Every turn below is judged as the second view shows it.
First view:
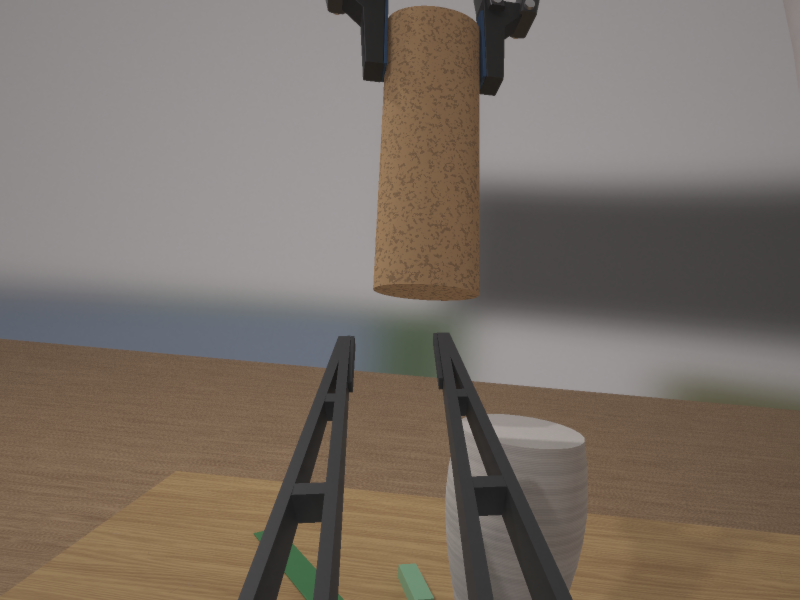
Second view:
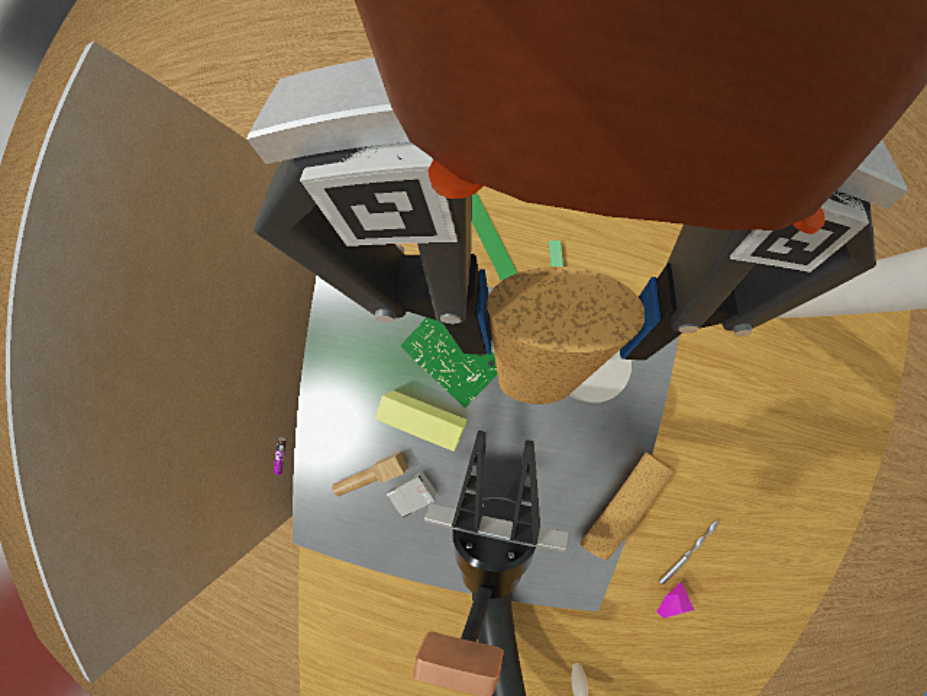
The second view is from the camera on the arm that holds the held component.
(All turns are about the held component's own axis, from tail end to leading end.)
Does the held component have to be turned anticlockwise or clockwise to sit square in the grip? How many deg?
anticlockwise, 2 deg
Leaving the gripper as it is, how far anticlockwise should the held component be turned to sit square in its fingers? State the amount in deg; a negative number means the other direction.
2
